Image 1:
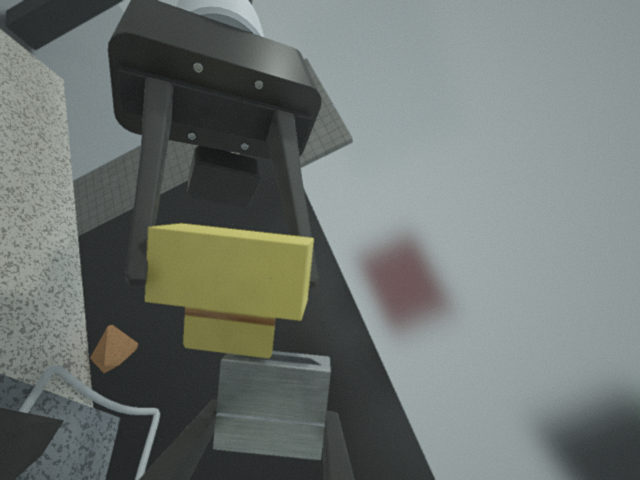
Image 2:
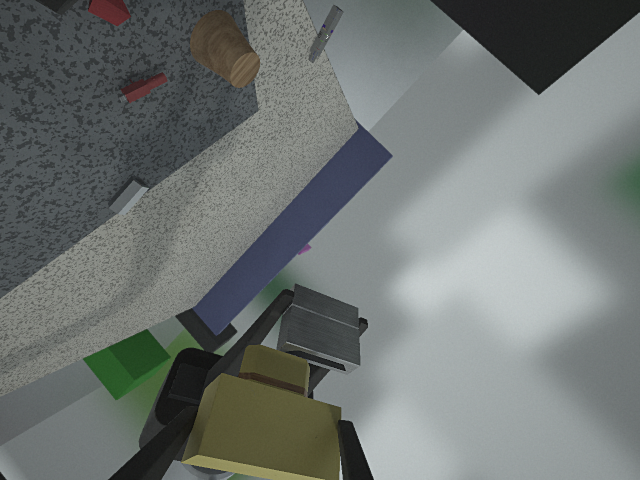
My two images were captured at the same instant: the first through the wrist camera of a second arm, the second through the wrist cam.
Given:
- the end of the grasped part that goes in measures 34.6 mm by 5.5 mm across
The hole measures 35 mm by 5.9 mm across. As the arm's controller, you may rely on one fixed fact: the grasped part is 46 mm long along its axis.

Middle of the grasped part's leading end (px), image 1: [229, 349]
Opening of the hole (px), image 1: [278, 357]
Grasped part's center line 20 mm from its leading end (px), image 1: [233, 300]
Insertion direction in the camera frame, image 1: [-0.10, 0.99, 0.06]
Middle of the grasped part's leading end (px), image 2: [281, 354]
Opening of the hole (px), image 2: [318, 359]
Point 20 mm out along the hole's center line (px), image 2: [316, 402]
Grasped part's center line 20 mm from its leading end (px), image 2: [274, 398]
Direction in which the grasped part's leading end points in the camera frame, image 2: [0.08, -0.71, 0.70]
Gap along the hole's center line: 2.0 mm
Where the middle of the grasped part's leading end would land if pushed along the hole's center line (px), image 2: [282, 350]
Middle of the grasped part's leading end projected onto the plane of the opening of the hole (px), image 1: [228, 354]
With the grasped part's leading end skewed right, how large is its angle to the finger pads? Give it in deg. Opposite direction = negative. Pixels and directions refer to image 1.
1
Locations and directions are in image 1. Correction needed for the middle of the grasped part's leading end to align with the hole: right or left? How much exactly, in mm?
19.3 mm right
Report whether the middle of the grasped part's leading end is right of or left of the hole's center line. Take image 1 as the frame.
Left
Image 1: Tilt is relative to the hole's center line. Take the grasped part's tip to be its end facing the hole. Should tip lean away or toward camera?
toward
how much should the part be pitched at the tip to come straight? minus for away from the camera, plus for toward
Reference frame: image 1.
+3°
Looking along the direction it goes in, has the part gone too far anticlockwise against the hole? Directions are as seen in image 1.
No
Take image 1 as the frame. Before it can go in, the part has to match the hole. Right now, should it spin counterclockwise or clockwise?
counterclockwise
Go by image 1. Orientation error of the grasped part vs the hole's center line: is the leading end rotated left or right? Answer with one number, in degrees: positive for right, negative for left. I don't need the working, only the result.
0
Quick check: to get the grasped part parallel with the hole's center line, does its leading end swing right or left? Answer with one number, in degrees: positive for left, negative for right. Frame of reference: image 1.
0
